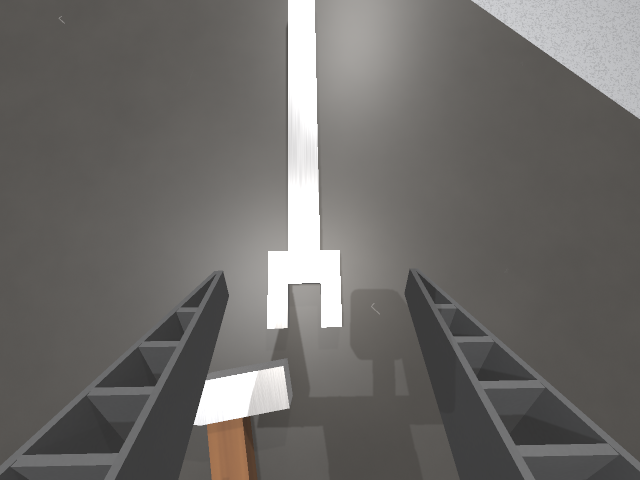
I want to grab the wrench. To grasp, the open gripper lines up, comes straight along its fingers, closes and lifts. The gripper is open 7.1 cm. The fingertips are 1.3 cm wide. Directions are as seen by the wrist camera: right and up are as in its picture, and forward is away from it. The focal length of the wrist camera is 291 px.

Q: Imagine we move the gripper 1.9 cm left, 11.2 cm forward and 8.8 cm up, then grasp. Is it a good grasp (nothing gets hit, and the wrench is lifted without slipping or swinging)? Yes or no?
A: Yes
